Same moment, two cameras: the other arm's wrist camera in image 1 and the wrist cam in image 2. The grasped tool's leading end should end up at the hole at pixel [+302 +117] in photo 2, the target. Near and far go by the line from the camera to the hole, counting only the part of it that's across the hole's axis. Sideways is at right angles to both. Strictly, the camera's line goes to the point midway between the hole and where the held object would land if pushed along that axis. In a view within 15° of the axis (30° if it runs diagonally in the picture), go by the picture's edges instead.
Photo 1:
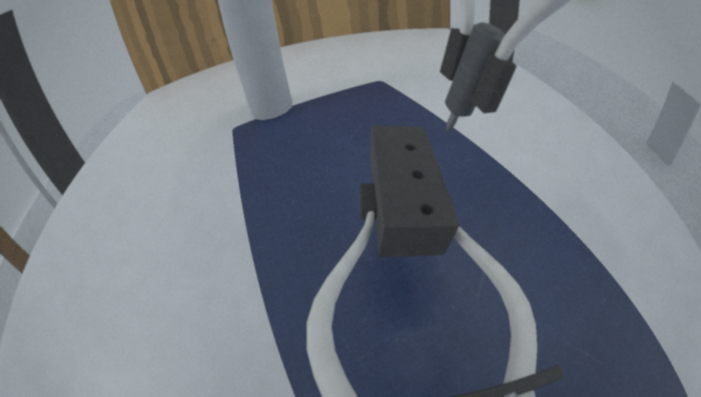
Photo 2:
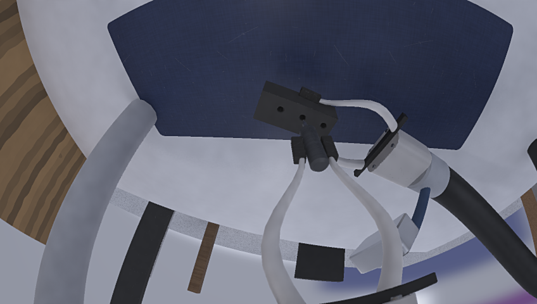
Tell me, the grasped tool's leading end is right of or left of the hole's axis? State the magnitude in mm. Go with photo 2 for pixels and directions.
Right, 0.7 mm
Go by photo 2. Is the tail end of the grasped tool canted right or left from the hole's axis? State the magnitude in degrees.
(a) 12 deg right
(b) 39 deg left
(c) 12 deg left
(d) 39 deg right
a
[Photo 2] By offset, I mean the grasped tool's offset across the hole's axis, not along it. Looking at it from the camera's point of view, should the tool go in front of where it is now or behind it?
behind
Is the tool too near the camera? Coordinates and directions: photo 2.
Yes
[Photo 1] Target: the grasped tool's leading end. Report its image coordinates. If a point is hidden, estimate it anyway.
[446, 132]
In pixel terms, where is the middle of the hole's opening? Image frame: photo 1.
[418, 173]
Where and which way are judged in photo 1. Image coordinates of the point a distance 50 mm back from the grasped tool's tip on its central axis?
[490, 33]
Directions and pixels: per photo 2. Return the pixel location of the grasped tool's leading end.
[303, 120]
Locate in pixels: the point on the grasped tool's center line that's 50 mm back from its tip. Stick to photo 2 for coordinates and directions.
[319, 164]
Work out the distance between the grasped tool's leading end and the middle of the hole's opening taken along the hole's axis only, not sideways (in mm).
21.4 mm
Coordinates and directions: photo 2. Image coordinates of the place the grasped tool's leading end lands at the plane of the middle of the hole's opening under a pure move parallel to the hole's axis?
[303, 107]
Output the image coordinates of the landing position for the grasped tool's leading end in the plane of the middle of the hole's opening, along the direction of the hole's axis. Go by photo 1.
[436, 168]
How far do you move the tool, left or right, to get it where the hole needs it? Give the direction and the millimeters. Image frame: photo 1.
8.3 mm left
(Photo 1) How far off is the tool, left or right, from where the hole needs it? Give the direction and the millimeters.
8.3 mm right
